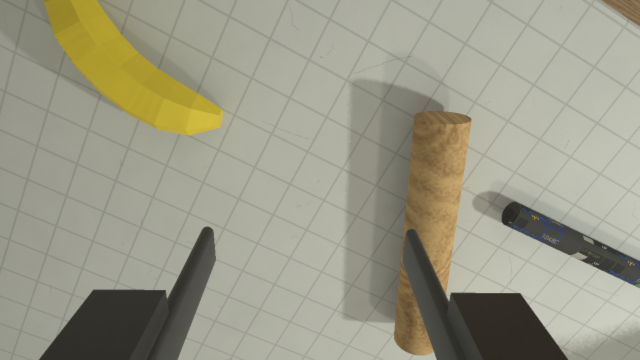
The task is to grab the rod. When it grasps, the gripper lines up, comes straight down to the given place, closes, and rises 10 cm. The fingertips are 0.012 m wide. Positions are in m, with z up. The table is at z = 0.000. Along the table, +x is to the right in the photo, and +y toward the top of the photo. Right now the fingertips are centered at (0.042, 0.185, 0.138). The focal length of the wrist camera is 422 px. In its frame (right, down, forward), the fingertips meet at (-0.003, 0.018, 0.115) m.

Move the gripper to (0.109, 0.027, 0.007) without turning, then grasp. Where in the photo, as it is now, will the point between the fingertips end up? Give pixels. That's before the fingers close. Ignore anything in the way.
(409, 341)

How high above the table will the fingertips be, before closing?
0.007 m

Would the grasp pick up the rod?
No

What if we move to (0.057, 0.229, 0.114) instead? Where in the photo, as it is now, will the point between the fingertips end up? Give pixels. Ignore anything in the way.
(363, 65)

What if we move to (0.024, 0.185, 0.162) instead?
(226, 301)
